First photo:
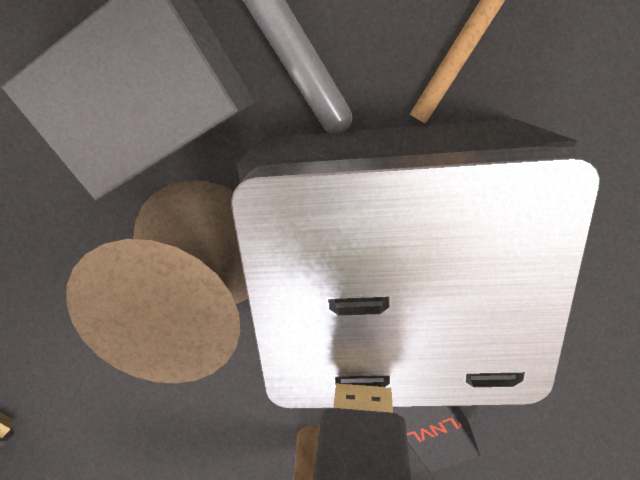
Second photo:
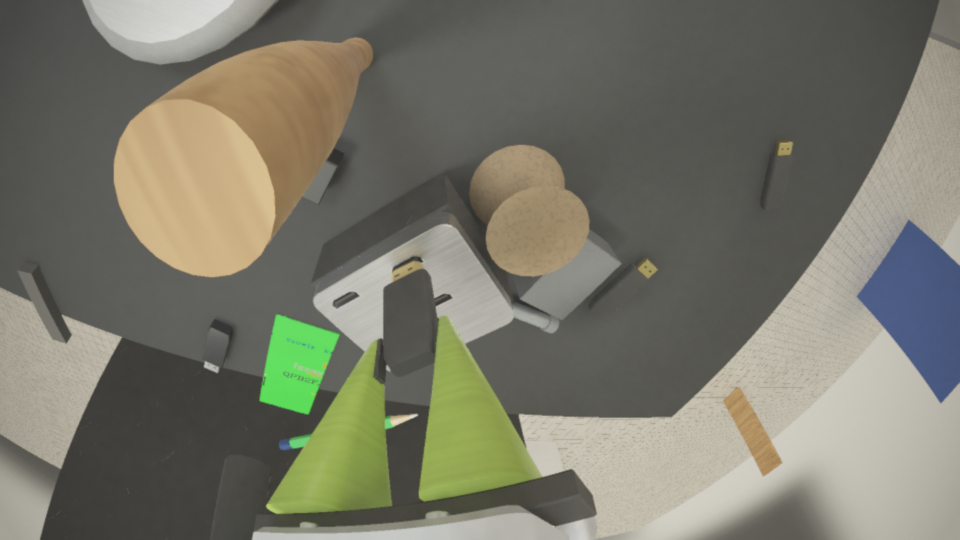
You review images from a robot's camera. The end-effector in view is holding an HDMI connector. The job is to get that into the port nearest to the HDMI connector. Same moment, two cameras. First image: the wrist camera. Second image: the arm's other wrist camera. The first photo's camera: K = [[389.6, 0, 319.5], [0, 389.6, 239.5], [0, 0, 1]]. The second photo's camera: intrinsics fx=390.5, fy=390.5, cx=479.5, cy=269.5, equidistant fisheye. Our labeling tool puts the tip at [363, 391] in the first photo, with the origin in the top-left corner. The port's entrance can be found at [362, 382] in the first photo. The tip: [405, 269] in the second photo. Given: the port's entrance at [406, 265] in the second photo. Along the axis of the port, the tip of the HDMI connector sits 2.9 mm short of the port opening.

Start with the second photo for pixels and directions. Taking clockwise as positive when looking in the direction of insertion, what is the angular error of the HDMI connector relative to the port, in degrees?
4°

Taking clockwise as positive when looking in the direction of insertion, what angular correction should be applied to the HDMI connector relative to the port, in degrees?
-4°

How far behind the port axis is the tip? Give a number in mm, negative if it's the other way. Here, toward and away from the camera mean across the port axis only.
0.0

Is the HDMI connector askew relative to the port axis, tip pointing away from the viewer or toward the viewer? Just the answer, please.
Away

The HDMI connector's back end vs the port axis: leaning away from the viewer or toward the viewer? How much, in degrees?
Toward, 2 deg

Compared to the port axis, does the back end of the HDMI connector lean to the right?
Yes
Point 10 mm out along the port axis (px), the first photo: [364, 414]
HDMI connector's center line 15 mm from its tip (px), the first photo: [362, 443]
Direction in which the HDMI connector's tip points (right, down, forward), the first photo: [0.11, -0.42, 0.90]
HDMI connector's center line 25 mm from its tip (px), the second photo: [408, 310]
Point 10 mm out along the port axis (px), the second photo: [405, 280]
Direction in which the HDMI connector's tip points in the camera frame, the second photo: [-0.19, -0.58, 0.79]
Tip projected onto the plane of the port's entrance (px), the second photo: [406, 265]
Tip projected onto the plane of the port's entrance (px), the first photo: [362, 382]
